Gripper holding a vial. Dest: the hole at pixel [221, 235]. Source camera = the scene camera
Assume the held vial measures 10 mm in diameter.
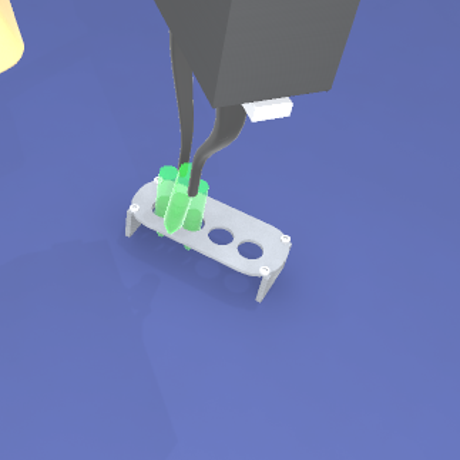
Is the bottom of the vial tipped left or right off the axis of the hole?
left
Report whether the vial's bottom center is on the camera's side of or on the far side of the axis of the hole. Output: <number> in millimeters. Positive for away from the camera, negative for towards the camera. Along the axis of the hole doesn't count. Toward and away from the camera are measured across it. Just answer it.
-9.5
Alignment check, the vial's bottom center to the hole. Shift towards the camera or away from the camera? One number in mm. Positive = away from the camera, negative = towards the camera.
+9.5
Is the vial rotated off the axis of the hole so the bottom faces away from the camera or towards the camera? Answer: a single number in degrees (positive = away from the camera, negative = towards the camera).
+5
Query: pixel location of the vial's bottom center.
(169, 232)
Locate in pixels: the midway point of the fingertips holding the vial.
(186, 185)
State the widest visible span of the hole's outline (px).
26
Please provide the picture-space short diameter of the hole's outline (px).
19
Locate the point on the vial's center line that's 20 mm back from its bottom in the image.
(177, 208)
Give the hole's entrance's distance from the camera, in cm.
38.9 cm
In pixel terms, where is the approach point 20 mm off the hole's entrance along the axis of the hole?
(227, 208)
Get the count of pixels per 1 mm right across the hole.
1.9
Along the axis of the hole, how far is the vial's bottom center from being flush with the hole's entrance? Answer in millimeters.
6.0 mm
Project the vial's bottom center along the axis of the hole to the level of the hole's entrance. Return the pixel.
(168, 239)
